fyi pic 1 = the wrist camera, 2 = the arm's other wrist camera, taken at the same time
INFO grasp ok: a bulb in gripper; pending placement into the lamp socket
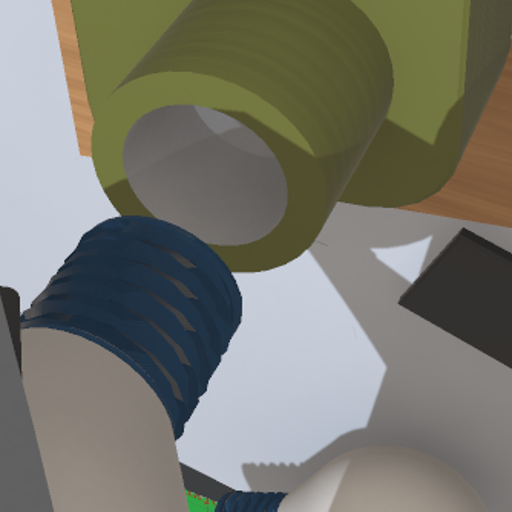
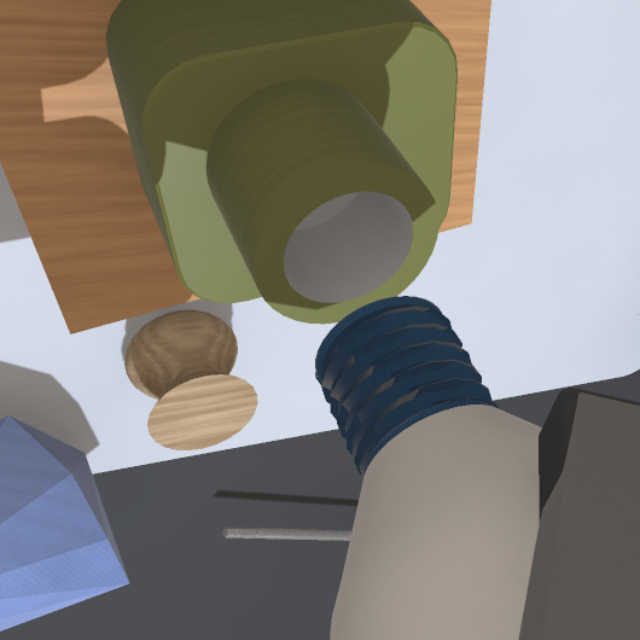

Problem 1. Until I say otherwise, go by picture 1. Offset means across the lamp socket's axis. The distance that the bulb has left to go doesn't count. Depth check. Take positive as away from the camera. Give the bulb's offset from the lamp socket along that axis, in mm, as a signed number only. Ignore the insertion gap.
-2

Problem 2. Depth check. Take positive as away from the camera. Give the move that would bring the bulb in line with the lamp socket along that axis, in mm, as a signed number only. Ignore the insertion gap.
+2

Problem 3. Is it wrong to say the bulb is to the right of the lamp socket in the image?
No

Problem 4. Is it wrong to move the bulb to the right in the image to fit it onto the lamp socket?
Yes

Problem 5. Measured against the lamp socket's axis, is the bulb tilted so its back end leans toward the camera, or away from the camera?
Toward

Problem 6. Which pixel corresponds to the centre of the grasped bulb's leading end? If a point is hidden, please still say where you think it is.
(158, 283)

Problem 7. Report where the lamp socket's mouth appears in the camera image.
(201, 177)

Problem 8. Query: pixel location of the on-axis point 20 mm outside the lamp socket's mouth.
(115, 299)

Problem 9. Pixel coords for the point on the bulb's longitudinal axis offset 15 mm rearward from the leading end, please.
(88, 390)

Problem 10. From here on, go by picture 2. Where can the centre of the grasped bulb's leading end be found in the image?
(380, 344)

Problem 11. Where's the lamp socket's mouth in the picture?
(350, 249)

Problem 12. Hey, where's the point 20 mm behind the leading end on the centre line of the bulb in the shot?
(450, 480)

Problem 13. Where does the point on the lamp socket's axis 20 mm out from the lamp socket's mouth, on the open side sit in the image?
(414, 353)

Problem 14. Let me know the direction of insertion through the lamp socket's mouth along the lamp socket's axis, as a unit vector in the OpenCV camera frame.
[-0.46, -0.66, 0.59]

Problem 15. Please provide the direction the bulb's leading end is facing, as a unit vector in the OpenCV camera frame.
[-0.42, -0.70, 0.58]

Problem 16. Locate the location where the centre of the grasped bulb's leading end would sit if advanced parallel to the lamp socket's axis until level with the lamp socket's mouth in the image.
(329, 257)

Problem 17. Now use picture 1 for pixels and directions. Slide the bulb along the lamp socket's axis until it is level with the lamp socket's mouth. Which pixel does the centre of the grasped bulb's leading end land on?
(229, 180)

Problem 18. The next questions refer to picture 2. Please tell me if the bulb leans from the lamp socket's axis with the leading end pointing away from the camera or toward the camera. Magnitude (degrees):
1° toward
